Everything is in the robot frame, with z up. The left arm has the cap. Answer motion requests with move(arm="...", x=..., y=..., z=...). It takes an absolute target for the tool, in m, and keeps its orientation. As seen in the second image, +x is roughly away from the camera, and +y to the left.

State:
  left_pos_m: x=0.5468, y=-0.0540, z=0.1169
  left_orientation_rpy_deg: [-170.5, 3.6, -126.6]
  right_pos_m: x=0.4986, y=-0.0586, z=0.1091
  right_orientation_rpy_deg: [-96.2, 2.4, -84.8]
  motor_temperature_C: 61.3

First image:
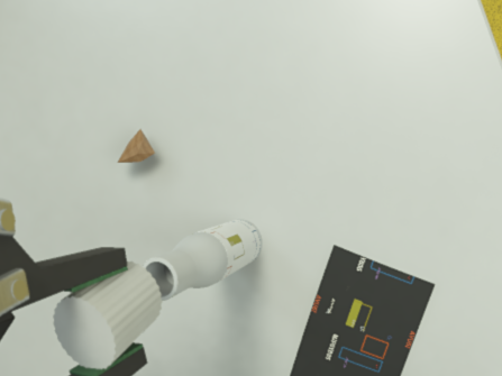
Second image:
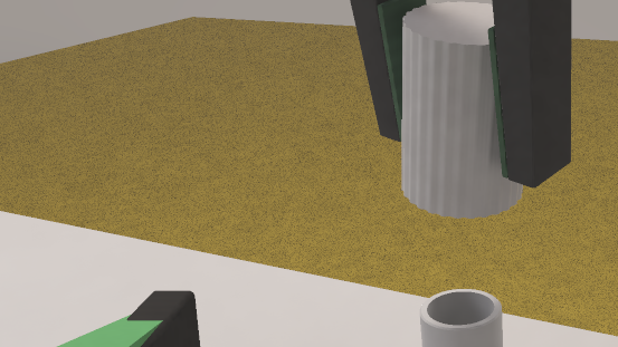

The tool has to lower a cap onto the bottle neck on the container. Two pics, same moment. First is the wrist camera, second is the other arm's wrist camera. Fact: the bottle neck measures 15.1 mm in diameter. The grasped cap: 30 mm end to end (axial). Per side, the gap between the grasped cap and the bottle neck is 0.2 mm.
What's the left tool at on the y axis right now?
-0.0540 m

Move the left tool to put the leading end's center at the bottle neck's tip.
move(arm="left", x=0.5450, y=-0.0528, z=0.0939)
